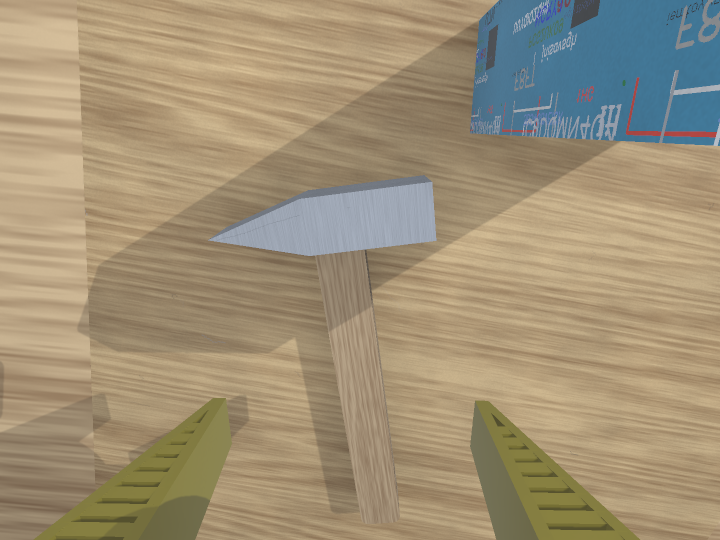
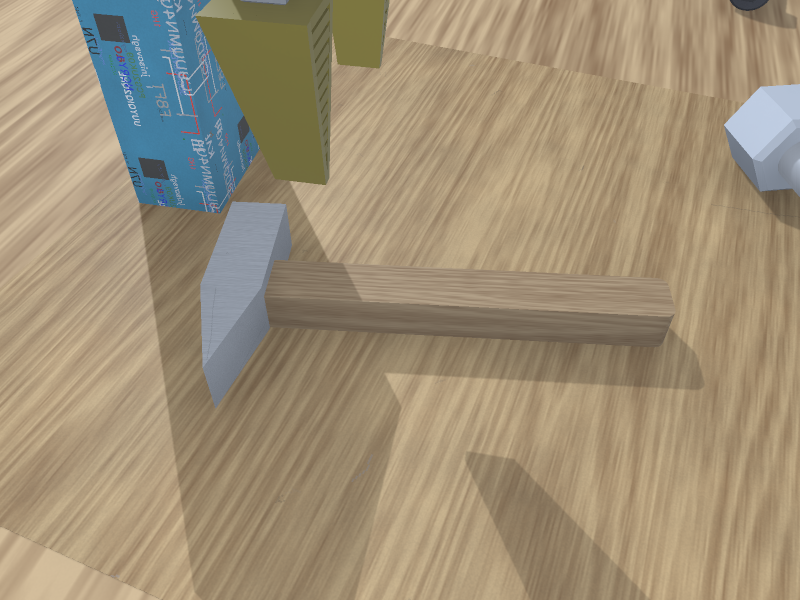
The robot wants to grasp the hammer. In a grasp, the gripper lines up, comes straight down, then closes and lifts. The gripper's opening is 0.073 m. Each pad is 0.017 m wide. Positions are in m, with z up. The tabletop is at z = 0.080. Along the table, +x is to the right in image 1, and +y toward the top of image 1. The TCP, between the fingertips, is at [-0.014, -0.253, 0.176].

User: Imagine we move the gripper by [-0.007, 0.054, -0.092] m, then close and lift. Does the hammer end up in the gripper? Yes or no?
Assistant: No

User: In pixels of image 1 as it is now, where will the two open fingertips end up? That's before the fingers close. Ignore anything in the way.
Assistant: [265, 194] and [419, 194]

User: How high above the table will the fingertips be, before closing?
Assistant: 0.004 m

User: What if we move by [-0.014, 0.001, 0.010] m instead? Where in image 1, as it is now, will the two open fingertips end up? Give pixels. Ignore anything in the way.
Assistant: [165, 442] and [429, 445]

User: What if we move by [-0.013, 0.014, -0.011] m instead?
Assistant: [195, 361] and [426, 363]

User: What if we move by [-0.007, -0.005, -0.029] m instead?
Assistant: [235, 378] and [432, 380]

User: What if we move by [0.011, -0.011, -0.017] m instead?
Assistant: [278, 415] and [489, 417]

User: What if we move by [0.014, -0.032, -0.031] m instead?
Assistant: [296, 435] and [480, 437]

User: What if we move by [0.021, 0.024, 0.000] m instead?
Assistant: [294, 351] and [556, 353]

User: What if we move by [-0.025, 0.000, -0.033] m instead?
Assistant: [191, 360] and [383, 362]
